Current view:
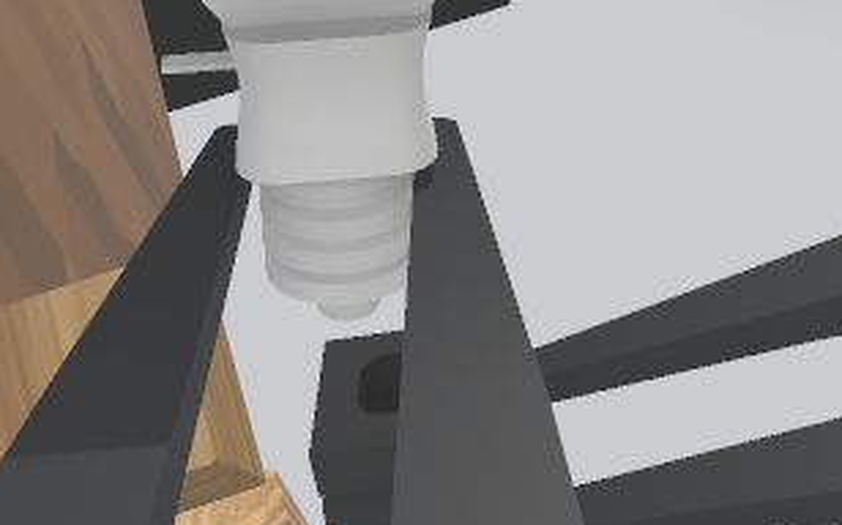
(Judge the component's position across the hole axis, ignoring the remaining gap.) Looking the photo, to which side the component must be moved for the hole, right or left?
Right
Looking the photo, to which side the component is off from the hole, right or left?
Left
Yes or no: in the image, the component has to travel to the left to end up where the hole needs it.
No
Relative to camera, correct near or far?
Far
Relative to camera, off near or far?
Near
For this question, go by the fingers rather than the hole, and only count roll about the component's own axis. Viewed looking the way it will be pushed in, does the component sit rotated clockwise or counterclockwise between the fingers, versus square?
counterclockwise
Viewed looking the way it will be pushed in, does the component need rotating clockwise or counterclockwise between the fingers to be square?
clockwise
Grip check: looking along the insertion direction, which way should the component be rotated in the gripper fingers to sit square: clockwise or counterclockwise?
Clockwise
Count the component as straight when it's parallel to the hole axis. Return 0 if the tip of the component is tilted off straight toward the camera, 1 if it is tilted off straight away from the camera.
1
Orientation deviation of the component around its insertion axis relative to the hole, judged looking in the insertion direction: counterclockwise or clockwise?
counterclockwise
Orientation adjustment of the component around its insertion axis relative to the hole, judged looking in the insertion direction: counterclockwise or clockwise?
clockwise
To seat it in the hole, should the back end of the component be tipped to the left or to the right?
left
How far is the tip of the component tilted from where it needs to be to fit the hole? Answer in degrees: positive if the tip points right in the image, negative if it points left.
-7°
